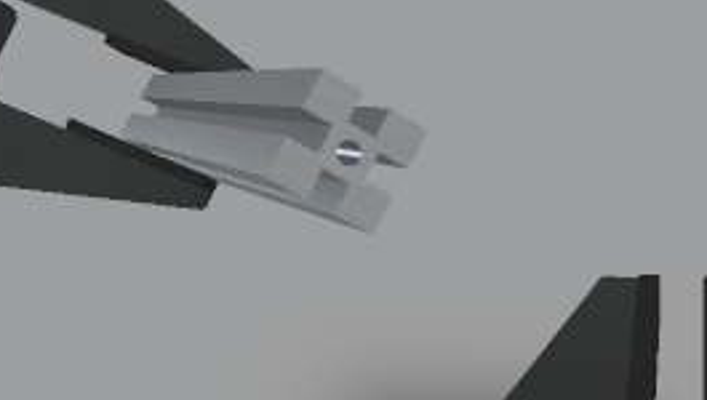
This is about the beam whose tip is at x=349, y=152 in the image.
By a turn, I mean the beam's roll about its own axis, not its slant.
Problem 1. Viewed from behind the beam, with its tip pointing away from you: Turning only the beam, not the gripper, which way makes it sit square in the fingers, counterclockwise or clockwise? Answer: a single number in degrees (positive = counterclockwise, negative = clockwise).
-4
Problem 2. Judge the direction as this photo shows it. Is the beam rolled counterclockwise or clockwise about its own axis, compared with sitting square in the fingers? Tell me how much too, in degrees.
clockwise, 4°
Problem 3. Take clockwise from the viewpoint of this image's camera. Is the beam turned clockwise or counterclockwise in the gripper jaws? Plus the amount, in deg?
clockwise, 4°
